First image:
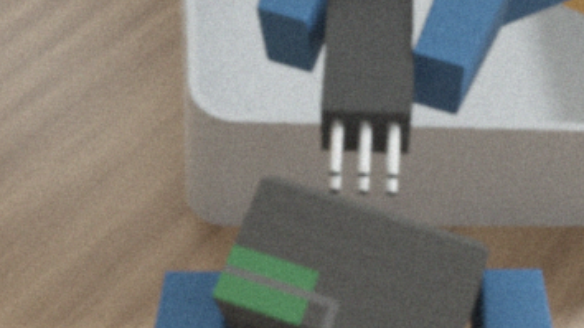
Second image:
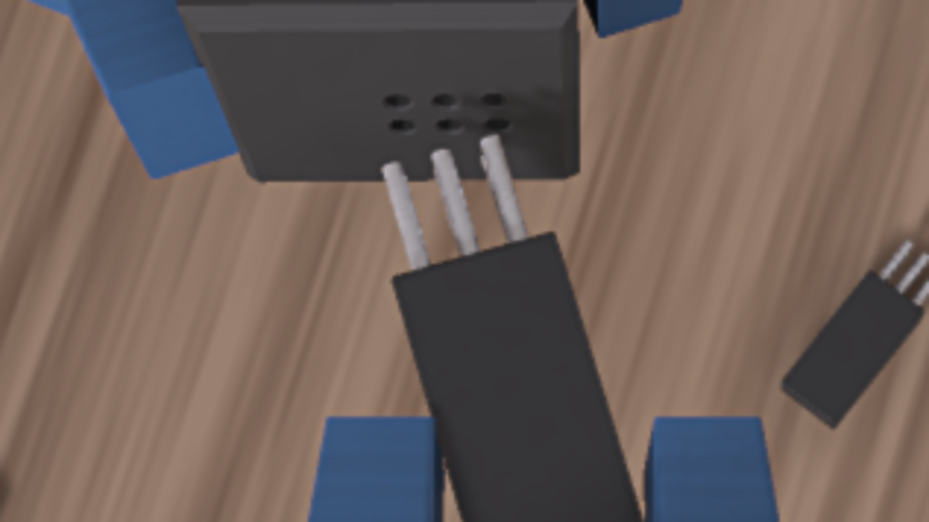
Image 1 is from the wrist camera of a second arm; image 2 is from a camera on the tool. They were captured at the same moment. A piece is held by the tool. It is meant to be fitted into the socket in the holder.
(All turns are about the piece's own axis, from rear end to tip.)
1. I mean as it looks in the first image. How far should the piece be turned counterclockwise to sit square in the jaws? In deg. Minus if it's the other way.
-1.8
